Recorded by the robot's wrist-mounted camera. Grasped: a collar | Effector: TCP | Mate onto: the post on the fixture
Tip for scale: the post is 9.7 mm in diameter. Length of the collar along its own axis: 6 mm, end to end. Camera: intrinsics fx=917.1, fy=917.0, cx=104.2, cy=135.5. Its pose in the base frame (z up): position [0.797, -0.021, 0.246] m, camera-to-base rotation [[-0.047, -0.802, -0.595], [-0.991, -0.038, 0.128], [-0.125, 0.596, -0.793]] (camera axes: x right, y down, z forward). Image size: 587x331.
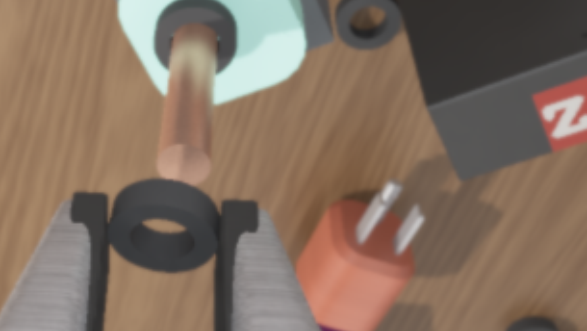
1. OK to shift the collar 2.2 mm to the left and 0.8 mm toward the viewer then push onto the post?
Not yet. That move goes the wrong way. Tilt the collar's rear end 10° toward the viewer, pivoting on its leading end. Shift the collar 2.2 mm to the right and 0.8 mm toward the viewer. Then push it straight on.

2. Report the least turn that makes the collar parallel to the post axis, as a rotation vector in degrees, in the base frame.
[3, 9, 0]

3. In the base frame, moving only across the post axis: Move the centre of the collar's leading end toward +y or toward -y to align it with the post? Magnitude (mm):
-y, 2.3 mm

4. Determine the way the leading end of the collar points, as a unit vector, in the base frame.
[0.16, -0.04, -0.99]

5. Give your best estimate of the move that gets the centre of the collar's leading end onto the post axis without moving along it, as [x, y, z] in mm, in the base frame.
[0.6, -2.3, 0.0]

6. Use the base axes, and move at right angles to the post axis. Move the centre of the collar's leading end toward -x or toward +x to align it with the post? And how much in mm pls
+x, 0.6 mm
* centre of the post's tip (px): [183, 165]
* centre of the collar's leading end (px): [166, 212]
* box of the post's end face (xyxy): [156, 144, 210, 186]
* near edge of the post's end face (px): [185, 144]
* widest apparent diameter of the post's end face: 54 px
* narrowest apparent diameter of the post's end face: 42 px
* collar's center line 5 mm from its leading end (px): [162, 235]
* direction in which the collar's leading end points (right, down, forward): [0.16, -0.72, 0.68]
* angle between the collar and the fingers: 6°
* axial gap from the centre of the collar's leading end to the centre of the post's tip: 12.3 mm
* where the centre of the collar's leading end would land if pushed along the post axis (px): [170, 167]
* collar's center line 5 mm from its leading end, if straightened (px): [163, 232]
